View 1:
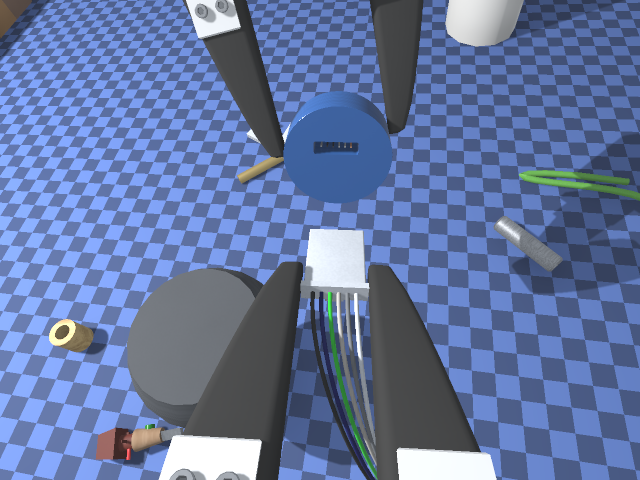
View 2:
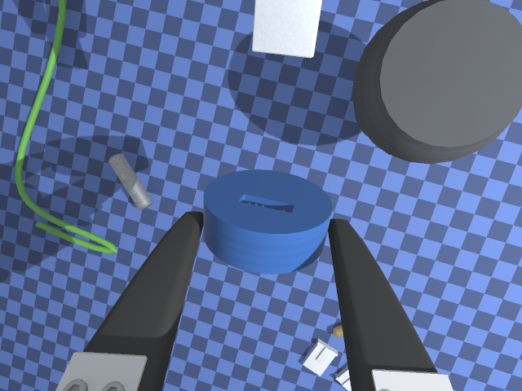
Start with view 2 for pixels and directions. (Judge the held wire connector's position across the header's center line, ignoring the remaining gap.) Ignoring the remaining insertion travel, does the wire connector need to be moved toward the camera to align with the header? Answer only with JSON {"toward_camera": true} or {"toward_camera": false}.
{"toward_camera": true}
